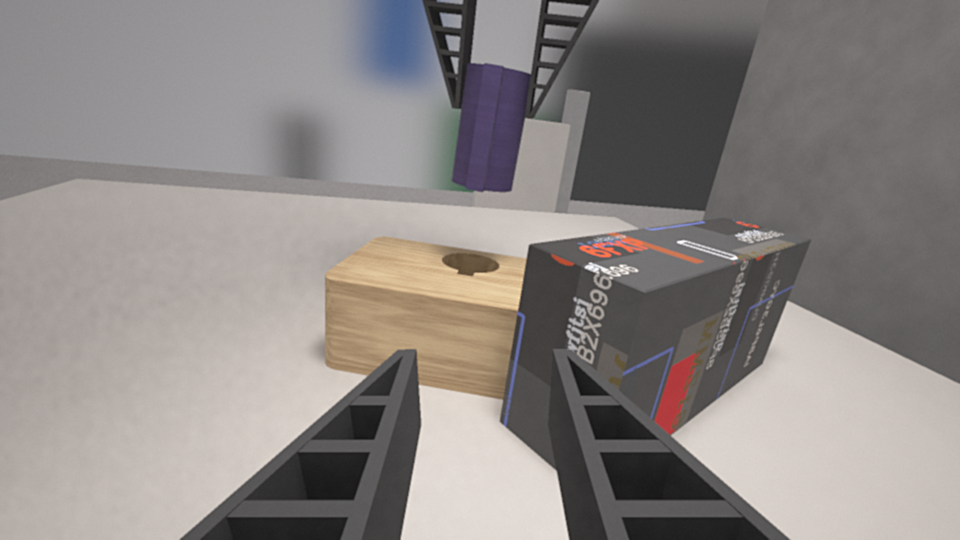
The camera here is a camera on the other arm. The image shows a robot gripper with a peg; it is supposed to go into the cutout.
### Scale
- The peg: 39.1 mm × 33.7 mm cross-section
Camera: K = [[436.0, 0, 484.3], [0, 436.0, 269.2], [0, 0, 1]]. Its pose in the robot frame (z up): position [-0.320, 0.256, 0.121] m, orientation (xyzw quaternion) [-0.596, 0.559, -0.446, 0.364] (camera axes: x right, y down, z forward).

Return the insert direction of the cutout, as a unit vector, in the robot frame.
[0.00, 0.00, -1.00]
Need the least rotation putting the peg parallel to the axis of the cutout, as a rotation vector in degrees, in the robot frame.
[-2, 0, 0]
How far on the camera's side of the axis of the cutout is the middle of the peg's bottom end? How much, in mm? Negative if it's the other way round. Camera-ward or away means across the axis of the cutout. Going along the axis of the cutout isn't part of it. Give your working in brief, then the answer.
Bottom at (481, 184), cutout at (470, 262)
Gap along the axis ≈ 45.3 mm
Pushed straight in, it lands at (472, 262)
Its miss has a component of 0.4 px away from the camera
Scale that way ≈ 0.55 px/mm
Offset = 0.4 / 0.55 = 0.7 mm
Answer: -0.7
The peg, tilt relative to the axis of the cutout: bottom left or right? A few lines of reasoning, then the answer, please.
Bottom at (481, 184)
50 mm back along its center line: (497, 88)
If it were straight, that would be at (493, 87)
The difference has a component of 3.8 px right
At about 1.95 px/mm, that's 3.8 / 1.95 = 1.9 mm
Its back end leans asin(1.9 / 50) = 2° that way, so its bottom points left
Answer: left
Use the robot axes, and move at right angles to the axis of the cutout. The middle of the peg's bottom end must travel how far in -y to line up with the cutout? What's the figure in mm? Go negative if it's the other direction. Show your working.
Move right ≈ -0.9 mm, along [-0.03, -1.00, 0.00]
Move away from the camera ≈ -0.8 mm, along [1.00, -0.03, 0.00]
y: -0.9 × -1.0 + -0.8 × -0.03 = 0.9 mm
Answer: -0.9
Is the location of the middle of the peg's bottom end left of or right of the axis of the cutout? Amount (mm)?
0.9 mm right
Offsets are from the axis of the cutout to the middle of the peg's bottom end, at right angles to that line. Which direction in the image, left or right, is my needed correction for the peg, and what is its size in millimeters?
Left, 0.9 mm
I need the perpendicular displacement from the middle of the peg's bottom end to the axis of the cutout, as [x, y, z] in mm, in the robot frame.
[-0.8, 0.9, 0.0]
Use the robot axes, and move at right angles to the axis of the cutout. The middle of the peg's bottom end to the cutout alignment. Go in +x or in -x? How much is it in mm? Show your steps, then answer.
Move right ≈ -0.9 mm, along [-0.03, -1.00, 0.00]
Move away from the camera ≈ -0.8 mm, along [1.00, -0.03, 0.00]
x: -0.9 × -0.03 + -0.8 × 1.0 = -0.8 mm
Answer: 0.8 mm -x
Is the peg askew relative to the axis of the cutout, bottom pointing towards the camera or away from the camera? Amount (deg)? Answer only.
0°
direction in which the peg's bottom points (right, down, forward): [-0.16, 0.93, 0.34]
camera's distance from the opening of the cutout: 25.5 cm
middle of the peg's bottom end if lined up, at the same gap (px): (480, 184)
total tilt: 2°
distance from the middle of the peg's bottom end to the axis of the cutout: 1.2 mm
